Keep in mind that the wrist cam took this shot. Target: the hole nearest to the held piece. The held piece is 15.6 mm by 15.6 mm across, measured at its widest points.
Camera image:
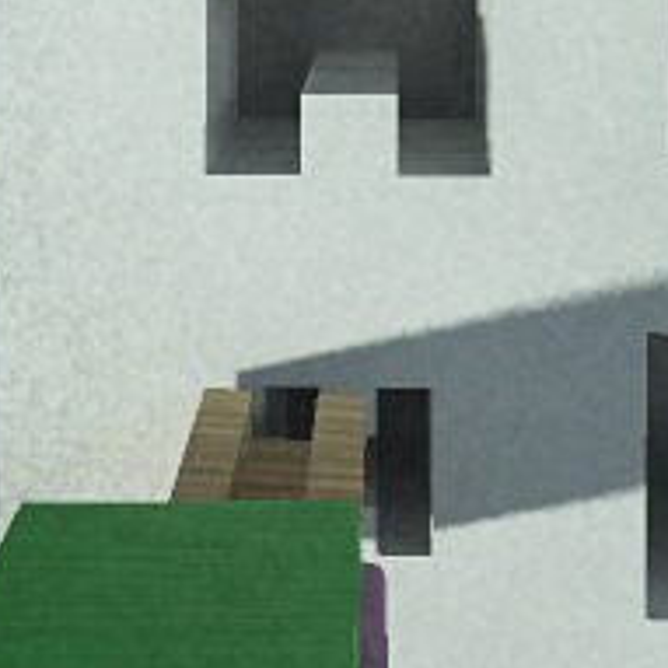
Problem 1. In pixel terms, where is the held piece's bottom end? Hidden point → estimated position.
(282, 468)

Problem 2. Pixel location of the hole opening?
(347, 470)

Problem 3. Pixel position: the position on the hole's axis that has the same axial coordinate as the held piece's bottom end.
(347, 477)

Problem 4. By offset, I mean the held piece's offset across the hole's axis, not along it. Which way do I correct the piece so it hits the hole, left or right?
right

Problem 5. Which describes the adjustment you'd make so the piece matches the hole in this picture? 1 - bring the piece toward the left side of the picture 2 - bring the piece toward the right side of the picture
2

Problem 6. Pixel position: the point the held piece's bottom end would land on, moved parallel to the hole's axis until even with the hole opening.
(284, 462)

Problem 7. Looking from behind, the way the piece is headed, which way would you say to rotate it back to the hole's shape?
Counterclockwise.

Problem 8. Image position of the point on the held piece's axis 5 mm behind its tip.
(279, 489)
